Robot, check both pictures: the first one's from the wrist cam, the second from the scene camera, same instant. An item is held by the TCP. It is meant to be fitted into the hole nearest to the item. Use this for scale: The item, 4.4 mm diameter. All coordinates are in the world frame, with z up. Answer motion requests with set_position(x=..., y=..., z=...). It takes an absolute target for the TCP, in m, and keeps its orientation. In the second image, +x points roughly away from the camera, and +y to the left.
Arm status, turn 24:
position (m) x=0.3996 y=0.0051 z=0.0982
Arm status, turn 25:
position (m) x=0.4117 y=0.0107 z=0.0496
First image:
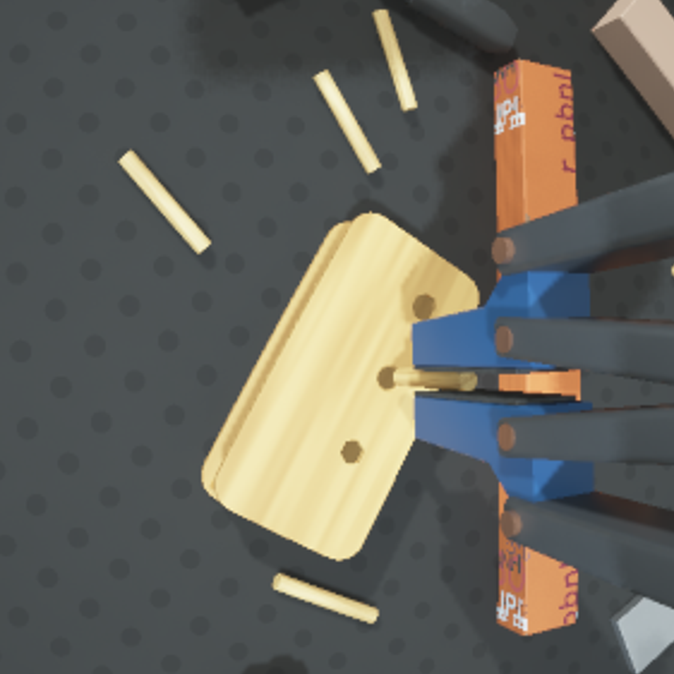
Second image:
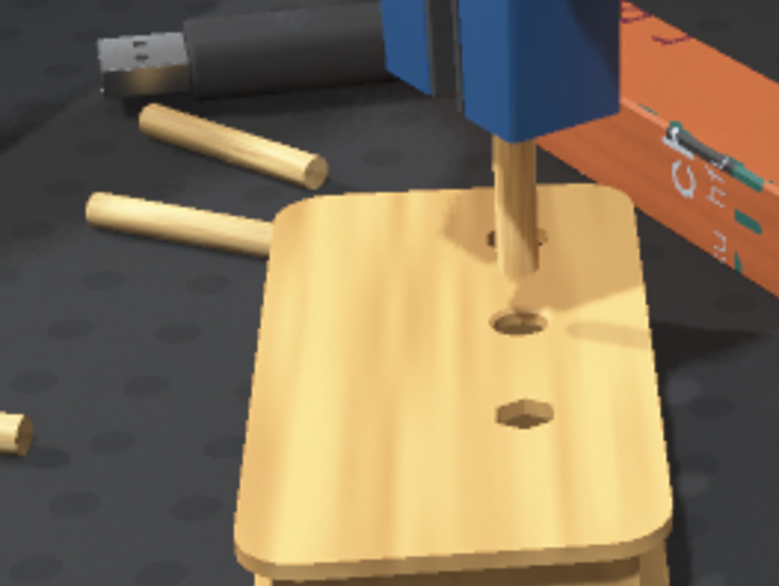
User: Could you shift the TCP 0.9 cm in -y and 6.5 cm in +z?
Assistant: set_position(x=0.4117, y=0.0017, z=0.1146)
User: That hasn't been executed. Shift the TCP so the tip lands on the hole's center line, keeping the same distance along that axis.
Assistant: set_position(x=0.4111, y=0.0106, z=0.0496)
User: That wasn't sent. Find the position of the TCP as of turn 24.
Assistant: x=0.3996 y=0.0051 z=0.0982
